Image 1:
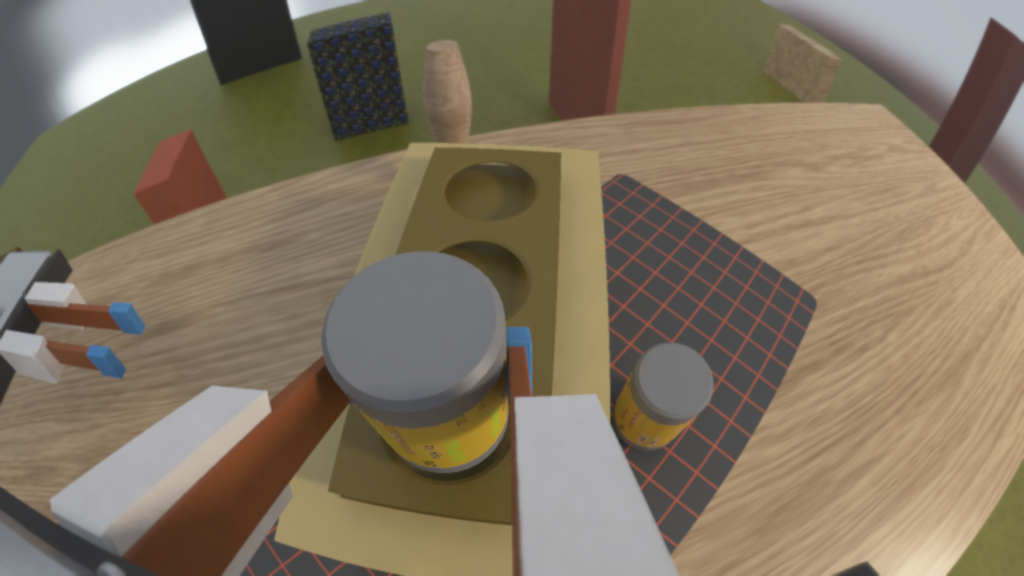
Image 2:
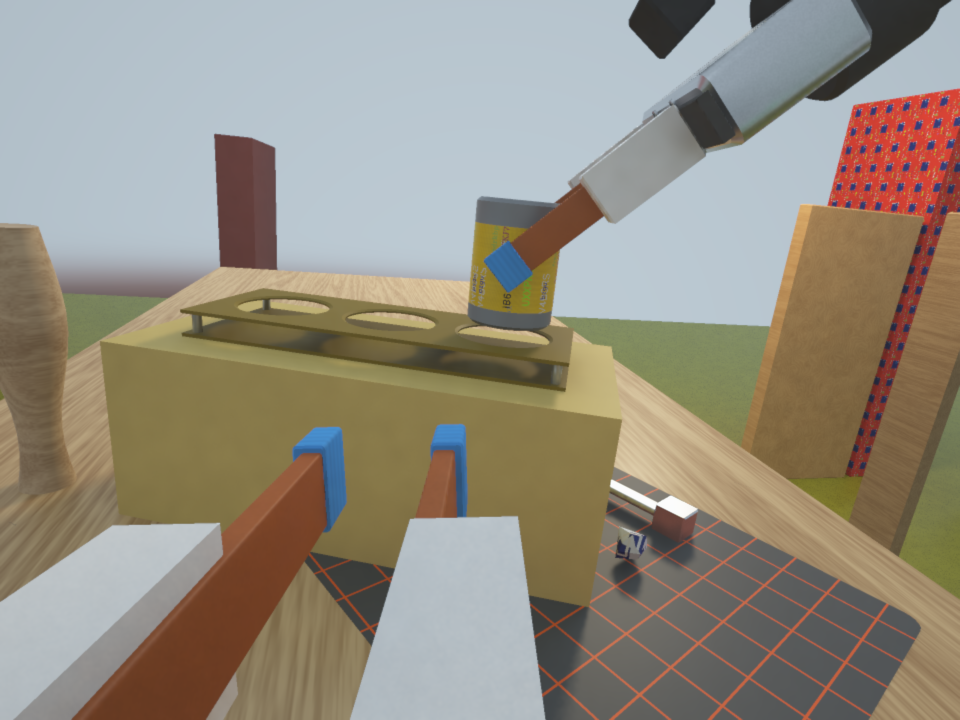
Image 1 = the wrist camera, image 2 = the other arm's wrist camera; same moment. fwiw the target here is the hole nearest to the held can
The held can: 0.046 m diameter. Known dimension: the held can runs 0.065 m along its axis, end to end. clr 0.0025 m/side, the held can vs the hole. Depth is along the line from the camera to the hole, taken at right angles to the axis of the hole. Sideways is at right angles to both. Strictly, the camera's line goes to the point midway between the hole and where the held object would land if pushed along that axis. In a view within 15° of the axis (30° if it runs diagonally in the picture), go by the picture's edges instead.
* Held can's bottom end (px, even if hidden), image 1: (445, 413)
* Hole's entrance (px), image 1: (447, 415)
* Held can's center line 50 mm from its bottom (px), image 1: (419, 348)
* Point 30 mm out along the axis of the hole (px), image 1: (434, 384)
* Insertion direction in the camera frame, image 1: [0.01, 0.61, 0.79]
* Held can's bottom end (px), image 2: (508, 321)
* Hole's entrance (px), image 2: (504, 334)
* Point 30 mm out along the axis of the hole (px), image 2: (509, 280)
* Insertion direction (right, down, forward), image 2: [-0.09, 0.95, 0.29]
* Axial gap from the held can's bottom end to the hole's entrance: 0.0072 m
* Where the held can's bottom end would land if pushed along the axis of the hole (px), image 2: (507, 334)
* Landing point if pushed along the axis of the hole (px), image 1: (448, 419)
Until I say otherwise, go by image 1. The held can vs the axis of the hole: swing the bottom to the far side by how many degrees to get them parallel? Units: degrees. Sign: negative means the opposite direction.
0
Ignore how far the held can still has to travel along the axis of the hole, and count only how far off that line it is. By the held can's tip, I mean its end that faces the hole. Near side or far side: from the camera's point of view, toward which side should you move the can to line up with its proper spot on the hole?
Far side
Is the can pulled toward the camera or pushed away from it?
pulled
